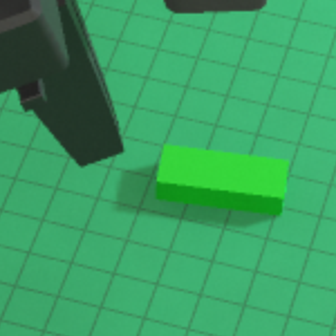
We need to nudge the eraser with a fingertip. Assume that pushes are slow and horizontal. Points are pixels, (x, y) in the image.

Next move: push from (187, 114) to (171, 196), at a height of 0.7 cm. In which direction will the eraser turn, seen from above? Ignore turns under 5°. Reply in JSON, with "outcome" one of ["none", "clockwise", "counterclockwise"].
{"outcome": "counterclockwise"}
